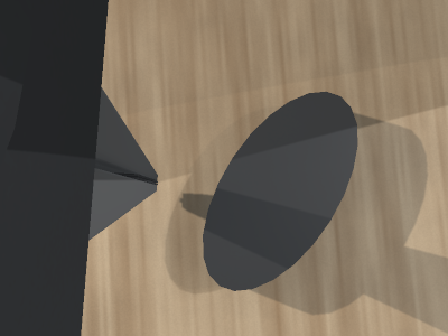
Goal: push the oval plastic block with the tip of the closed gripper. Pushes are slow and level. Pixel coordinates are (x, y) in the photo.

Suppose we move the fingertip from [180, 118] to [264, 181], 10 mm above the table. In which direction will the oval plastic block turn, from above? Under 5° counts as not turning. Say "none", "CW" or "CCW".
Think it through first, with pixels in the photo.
In the photo, it goes mostly right.
The center of mass is at [278, 190].
The push's line passes through the center of mass.
Pushing right, through the center of mass, slides it with almost no turn.
Answer: none
